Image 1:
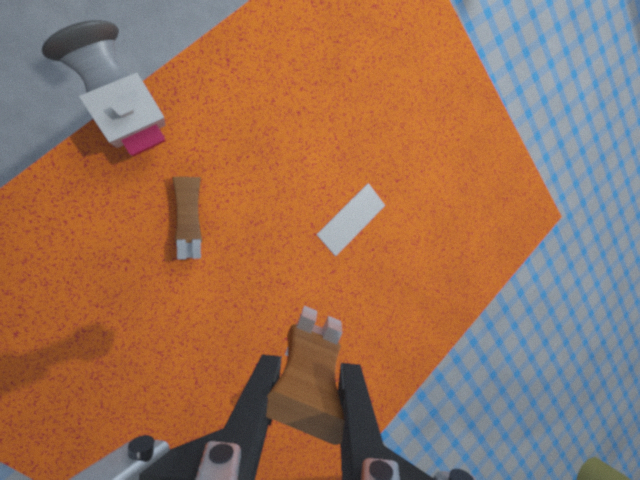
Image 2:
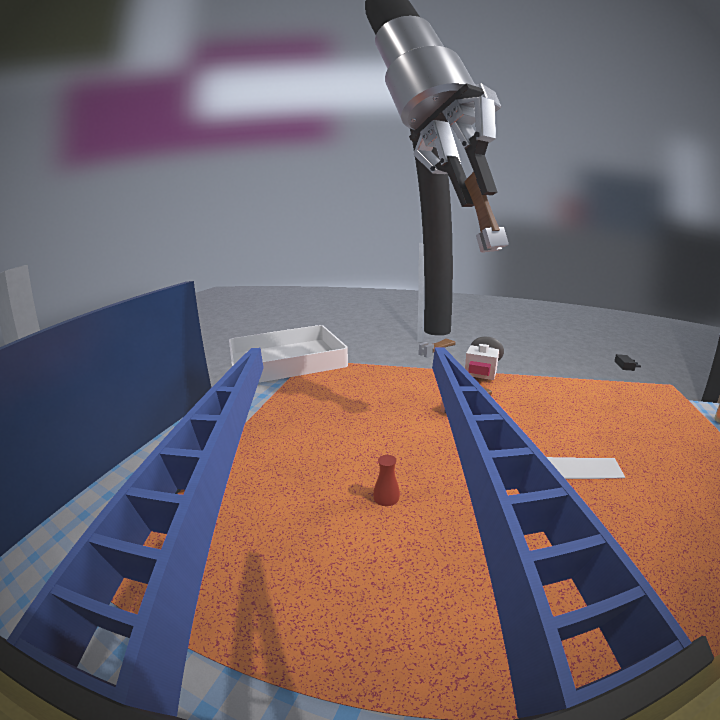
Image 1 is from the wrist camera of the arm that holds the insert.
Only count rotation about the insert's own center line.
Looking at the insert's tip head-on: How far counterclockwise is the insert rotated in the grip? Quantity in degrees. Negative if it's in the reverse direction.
17

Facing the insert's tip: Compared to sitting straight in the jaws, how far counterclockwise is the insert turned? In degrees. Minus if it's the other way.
17

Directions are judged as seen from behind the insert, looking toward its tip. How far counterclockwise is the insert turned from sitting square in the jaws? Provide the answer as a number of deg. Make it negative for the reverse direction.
-17
